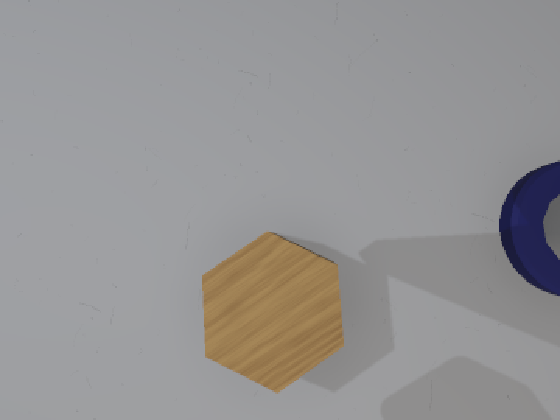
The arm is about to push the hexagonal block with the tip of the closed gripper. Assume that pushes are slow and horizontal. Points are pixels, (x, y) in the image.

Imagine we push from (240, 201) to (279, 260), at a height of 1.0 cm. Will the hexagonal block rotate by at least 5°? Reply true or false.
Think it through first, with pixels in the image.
In the image, it goes mostly down.
The center of mass is at (275, 305).
The push's line passes right of the center of mass.
Pushing down, right of the center of mass, turns it clockwise.
Answer: true
